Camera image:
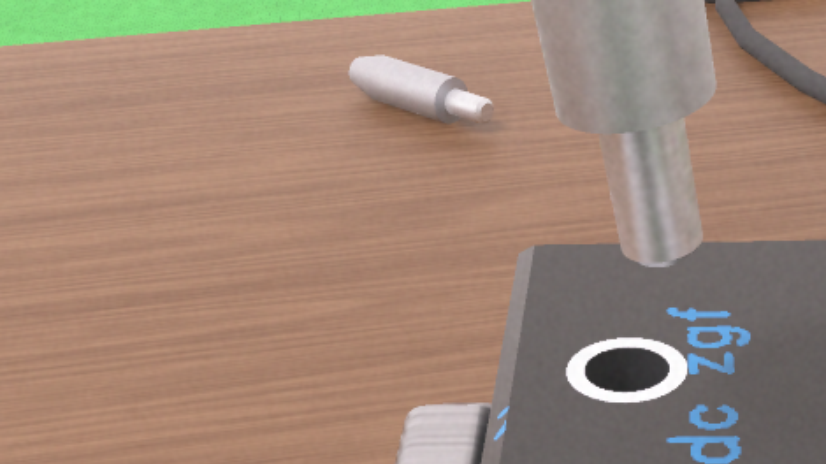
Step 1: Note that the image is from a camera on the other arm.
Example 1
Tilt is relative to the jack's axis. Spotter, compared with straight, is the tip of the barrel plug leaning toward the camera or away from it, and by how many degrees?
Away from the camera, 2°

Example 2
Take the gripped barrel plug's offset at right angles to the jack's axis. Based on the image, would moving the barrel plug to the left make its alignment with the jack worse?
No

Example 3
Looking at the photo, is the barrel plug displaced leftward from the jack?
No

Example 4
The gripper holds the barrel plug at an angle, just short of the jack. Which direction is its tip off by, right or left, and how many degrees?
Right, 8 degrees

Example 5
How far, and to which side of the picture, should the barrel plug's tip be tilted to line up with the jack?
8° to the left

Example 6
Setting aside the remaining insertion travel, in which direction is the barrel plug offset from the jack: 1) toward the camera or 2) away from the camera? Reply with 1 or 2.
1

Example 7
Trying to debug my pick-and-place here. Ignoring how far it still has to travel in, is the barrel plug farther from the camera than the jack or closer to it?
Closer

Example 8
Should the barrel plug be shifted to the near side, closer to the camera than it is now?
No
